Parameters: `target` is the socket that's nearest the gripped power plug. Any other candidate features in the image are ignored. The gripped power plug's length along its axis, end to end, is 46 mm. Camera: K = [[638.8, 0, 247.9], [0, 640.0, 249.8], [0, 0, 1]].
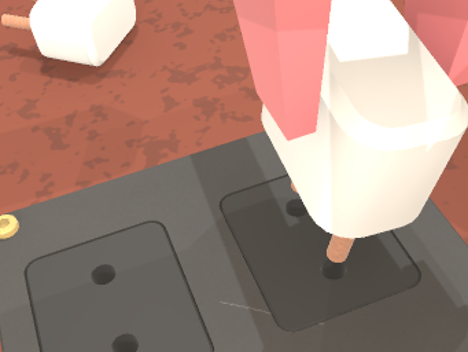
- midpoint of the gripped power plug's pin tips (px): (317, 220)
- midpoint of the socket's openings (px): (314, 237)
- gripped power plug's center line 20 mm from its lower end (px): (338, 158)
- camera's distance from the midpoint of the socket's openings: 14.1 cm
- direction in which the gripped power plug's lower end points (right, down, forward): [-0.11, 0.55, 0.83]
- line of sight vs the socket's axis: 39°
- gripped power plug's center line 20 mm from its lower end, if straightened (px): (319, 153)
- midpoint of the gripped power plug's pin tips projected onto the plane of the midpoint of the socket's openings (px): (317, 229)

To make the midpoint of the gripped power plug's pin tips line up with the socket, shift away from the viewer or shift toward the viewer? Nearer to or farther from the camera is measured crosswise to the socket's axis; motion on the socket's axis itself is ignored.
toward

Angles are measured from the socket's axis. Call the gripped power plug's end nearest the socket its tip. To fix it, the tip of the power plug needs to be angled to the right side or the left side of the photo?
It needs to be angled to the right side.

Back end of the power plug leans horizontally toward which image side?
Right

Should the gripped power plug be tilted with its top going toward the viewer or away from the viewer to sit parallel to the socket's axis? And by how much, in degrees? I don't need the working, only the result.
away, 4°

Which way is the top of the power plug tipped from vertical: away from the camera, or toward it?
toward
